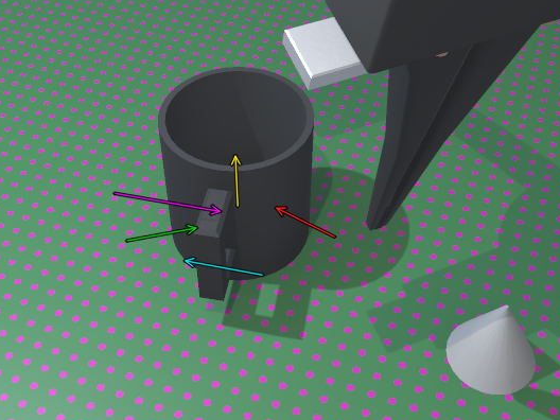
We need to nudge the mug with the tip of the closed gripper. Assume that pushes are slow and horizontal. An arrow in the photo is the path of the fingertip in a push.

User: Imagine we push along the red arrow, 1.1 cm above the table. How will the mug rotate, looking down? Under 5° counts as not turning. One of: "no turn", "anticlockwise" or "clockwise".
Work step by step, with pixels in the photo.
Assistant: The push goes from (334, 236) to (276, 208).
In the photo, it goes mostly left.
The center of mass is at (236, 190). Projected to the push's height, it's at (237, 219).
The push's line passes above the center of mass.
Pushing left, above the center of mass, turns it counterclockwise.
Answer: anticlockwise
